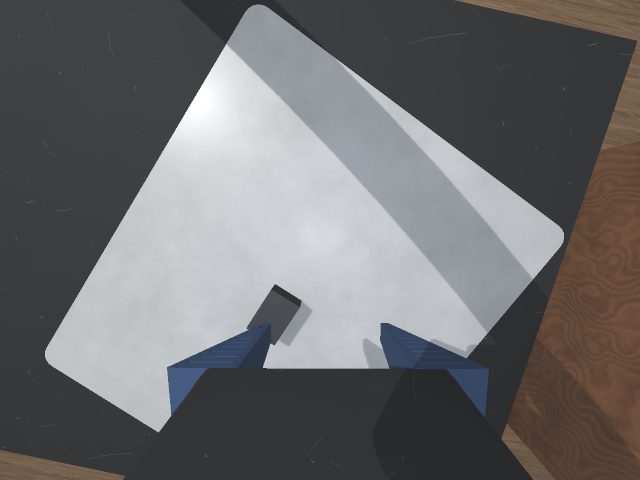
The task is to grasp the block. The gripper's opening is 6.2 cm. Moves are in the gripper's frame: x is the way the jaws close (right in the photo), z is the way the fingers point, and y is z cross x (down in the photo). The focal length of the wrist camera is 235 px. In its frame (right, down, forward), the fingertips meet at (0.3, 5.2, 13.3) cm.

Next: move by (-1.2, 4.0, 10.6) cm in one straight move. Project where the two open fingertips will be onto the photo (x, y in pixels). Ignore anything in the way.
(284, 317) and (344, 317)

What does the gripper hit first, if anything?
The block

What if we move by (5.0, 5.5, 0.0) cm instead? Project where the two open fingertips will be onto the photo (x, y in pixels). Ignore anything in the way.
(358, 420) and (464, 421)

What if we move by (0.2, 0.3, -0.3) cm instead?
(273, 340) and (385, 340)

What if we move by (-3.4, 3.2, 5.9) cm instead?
(248, 332) and (322, 332)

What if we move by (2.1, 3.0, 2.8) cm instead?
(311, 351) and (400, 352)

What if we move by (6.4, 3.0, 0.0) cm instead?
(382, 380) and (491, 381)

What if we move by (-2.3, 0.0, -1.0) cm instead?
(223, 341) and (341, 341)

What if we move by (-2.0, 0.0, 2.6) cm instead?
(250, 312) and (341, 312)

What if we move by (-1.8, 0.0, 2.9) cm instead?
(255, 310) and (344, 310)
